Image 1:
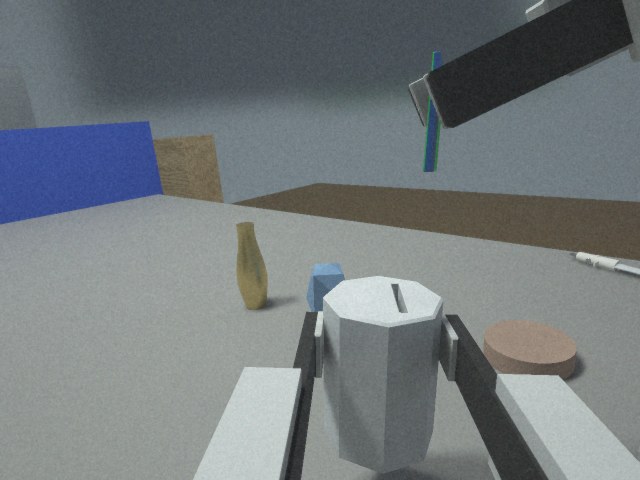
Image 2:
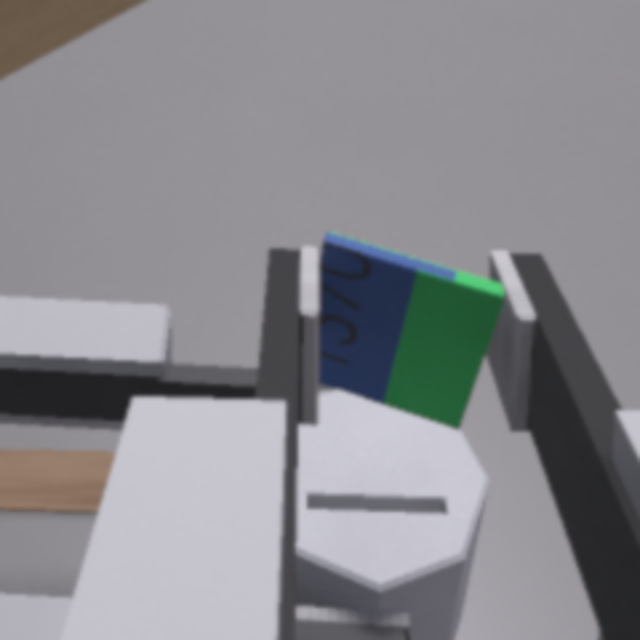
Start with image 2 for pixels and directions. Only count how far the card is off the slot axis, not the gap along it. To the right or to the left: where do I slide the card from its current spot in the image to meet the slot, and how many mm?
To the right, 1 mm
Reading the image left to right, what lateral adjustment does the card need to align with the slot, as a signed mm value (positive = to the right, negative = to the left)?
+1 mm
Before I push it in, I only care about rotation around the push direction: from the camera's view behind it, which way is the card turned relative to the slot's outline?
Clockwise
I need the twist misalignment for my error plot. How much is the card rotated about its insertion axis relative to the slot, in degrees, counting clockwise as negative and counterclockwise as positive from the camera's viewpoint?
-16°
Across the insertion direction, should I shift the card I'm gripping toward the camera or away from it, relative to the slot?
I should shift it away from the camera.
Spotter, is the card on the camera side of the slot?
Yes
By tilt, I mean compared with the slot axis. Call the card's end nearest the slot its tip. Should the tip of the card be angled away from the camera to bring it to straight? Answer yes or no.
no
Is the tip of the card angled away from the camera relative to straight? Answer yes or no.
yes
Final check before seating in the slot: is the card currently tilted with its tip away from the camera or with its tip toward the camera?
It is tilted with its tip 2° away from the camera.
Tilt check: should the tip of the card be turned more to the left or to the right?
right
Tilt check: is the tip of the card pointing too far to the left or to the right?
left
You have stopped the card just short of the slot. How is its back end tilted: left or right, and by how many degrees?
Right, 5°
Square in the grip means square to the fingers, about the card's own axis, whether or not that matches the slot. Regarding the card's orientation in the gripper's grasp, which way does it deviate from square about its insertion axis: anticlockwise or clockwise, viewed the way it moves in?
Clockwise
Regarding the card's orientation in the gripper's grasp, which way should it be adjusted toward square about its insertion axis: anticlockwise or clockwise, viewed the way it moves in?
Anticlockwise
